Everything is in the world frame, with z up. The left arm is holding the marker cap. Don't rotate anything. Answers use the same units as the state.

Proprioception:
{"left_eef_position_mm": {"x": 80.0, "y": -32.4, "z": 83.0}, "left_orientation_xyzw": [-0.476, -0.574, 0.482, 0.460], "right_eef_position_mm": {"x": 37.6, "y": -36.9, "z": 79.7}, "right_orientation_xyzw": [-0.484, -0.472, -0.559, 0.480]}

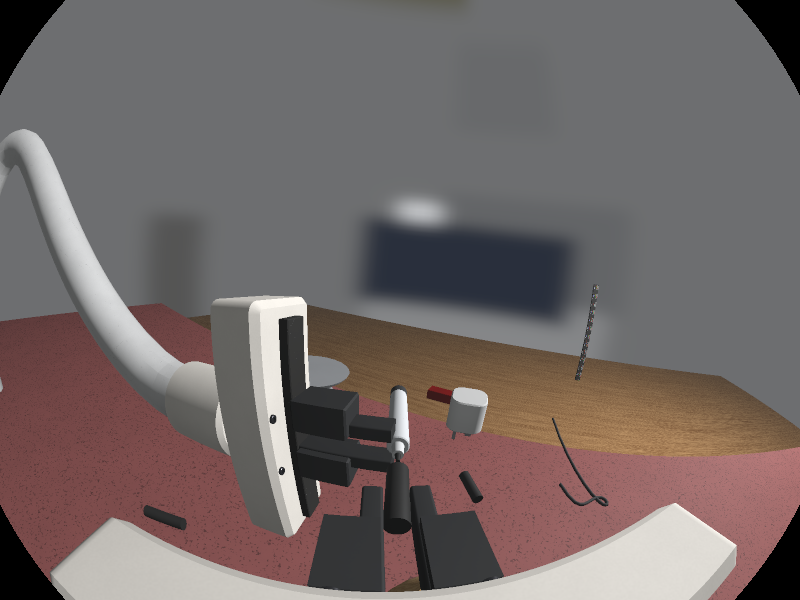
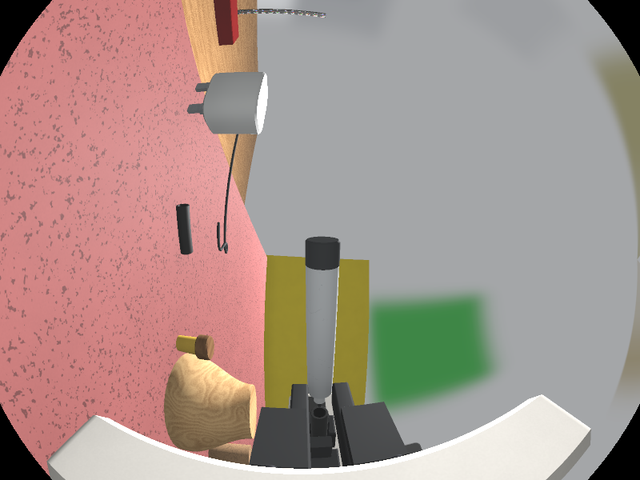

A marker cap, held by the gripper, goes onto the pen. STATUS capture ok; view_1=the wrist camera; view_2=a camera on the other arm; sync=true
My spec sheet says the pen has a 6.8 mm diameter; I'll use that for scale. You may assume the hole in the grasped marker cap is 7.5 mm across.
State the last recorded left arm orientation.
[-0.476, -0.574, 0.482, 0.460]

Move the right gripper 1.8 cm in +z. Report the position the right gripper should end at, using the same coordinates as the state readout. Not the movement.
{"x": 37.6, "y": -36.9, "z": 97.7}
